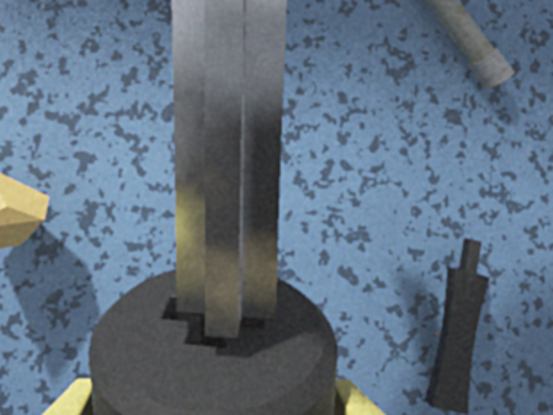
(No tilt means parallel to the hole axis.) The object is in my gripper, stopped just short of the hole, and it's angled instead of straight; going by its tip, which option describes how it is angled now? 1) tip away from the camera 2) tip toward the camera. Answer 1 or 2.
2

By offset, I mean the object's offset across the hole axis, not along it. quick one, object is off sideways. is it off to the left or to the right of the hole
to the right

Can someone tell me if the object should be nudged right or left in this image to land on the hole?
It should be nudged left.

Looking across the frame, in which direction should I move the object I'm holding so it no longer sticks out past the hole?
To the left.

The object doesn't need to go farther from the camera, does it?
Yes, it does.

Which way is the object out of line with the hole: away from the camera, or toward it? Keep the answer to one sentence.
It is out of line toward the camera.

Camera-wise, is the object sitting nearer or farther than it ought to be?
nearer
